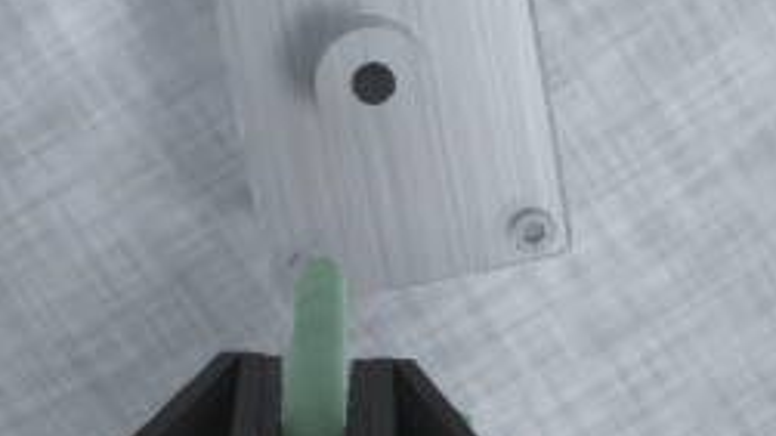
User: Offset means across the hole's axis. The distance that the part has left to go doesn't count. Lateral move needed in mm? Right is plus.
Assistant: 6.1 mm

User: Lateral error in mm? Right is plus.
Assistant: -6.1 mm

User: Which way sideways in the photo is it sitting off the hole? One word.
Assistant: left

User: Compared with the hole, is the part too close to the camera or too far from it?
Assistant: Too far

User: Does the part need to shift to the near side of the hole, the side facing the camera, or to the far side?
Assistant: near
